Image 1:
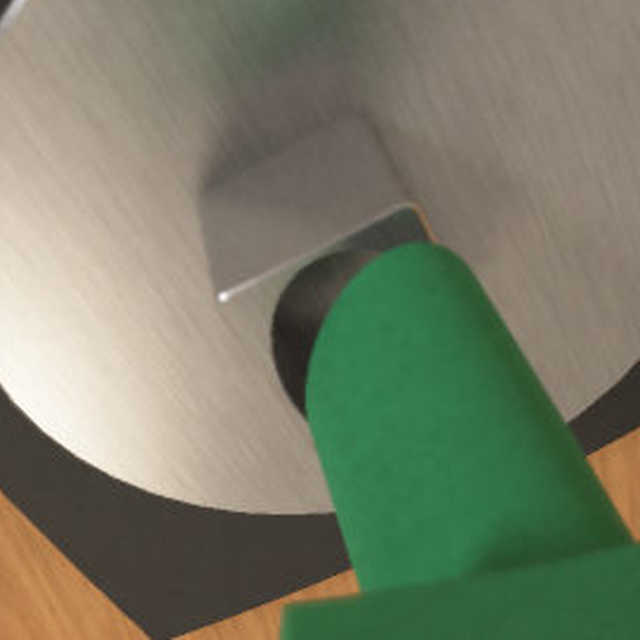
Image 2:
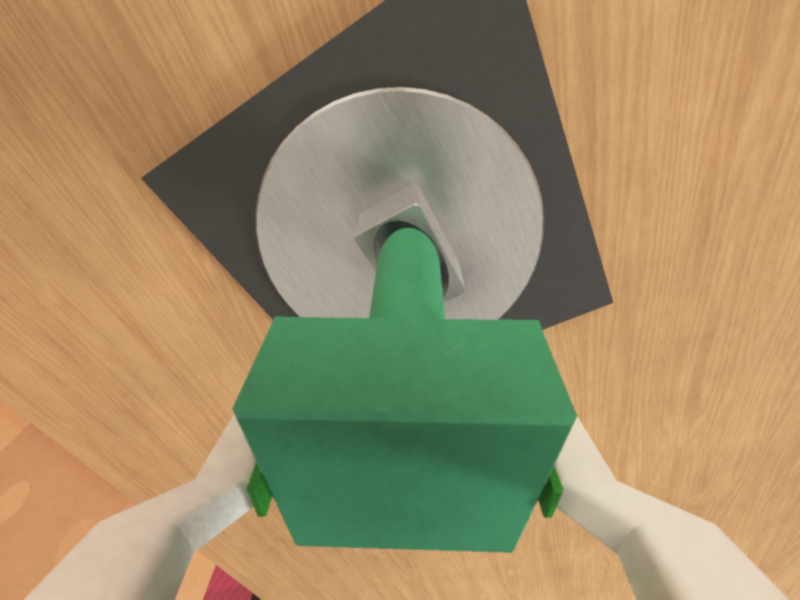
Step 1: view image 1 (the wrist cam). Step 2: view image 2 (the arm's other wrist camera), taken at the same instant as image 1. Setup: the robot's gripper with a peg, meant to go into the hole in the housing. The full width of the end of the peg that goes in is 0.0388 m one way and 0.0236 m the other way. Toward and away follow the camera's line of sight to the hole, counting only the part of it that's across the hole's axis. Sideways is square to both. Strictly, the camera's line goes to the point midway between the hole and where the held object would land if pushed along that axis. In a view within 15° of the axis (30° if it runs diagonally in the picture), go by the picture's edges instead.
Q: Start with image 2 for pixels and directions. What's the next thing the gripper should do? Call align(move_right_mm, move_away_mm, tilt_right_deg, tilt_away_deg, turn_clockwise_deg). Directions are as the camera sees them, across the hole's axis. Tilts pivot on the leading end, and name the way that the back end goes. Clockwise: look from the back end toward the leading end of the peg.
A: align(1.5, -1.5, 1, -3, -29)
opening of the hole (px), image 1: [377, 362]
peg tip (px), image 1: [398, 373]
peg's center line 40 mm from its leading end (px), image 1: [503, 612]
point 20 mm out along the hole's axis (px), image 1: [417, 472]
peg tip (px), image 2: [408, 275]
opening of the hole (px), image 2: [412, 266]
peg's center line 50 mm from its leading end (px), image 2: [405, 380]
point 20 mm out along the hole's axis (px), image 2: [412, 295]
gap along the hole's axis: 4 mm
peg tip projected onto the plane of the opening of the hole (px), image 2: [408, 269]
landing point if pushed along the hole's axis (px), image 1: [389, 352]
